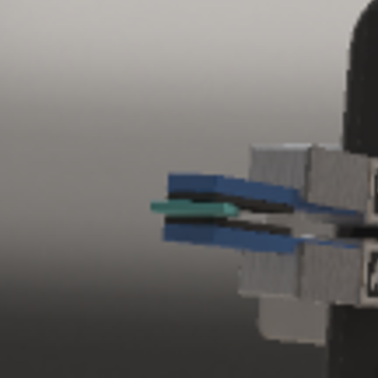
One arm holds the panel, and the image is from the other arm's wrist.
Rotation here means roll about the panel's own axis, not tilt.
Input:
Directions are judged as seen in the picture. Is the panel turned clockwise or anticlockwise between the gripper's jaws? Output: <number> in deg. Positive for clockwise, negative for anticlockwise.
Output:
-4
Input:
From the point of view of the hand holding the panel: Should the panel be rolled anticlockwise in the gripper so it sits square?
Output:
yes
